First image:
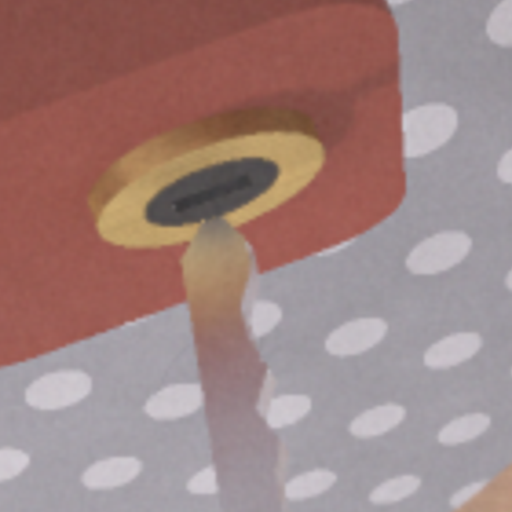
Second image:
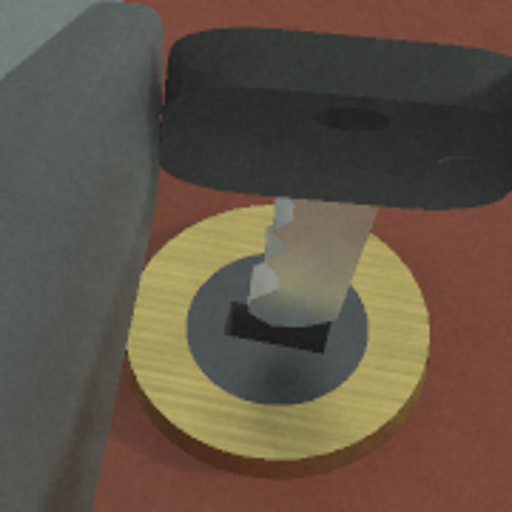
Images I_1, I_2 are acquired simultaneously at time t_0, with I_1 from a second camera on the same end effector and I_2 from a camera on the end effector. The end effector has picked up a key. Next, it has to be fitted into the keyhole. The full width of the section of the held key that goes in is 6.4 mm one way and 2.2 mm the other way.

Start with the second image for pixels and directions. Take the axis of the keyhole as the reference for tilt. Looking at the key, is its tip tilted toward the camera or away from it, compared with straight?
away
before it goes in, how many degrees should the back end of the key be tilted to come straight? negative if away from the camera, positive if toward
-21°
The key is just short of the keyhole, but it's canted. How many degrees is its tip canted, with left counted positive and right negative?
+4°
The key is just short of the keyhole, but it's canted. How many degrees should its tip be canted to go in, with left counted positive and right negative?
-4°
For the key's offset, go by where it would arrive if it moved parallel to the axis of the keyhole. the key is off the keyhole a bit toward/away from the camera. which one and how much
toward, 0.8 mm
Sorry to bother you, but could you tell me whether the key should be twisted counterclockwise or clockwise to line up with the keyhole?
Clockwise
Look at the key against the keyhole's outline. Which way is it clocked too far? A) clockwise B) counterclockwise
B
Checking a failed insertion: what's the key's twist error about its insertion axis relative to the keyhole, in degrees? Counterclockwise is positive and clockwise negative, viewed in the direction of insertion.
9°
